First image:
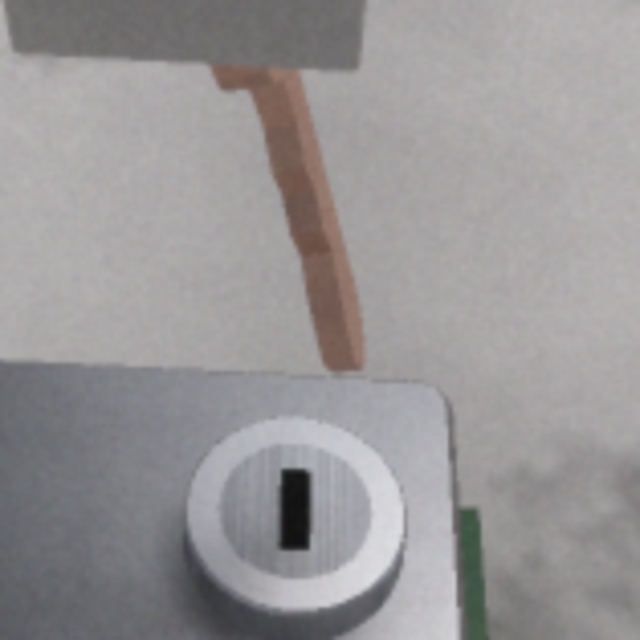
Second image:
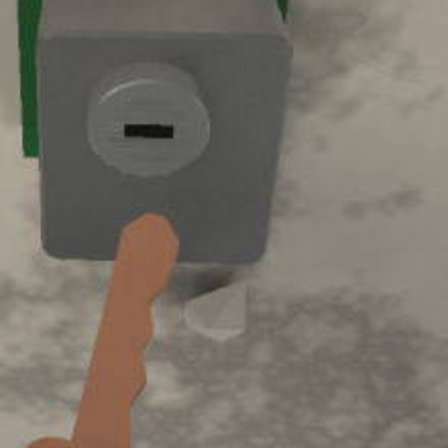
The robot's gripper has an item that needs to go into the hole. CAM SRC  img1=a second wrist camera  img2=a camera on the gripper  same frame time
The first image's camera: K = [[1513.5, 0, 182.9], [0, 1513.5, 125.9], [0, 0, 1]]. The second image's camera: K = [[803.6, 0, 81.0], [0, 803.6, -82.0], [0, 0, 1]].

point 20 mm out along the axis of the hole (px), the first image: (303, 380)
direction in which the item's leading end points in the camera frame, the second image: [0.26, -0.63, 0.73]
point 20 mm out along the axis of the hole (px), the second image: (154, 222)
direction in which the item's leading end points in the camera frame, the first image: [0.26, 0.83, 0.49]
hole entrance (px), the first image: (295, 509)
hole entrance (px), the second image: (148, 131)
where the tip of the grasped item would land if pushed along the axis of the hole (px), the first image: (334, 510)
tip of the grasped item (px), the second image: (155, 219)
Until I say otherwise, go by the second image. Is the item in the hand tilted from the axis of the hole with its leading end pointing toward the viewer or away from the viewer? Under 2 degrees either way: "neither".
toward
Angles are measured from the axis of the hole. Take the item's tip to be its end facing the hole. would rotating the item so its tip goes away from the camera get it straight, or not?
yes
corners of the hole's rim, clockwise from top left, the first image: (280, 468), (311, 470), (310, 551), (278, 549)
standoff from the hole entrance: 23 mm
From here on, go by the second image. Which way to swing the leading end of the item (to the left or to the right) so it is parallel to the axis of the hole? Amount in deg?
left, 15 degrees
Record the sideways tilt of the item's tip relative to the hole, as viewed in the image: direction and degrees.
Right, 15°
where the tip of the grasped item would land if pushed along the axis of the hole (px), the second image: (149, 113)
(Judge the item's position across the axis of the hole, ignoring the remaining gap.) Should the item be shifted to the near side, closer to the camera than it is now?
No
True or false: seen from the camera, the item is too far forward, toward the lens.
True
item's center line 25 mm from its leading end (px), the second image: (113, 412)
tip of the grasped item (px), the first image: (349, 361)
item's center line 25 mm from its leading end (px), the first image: (277, 98)
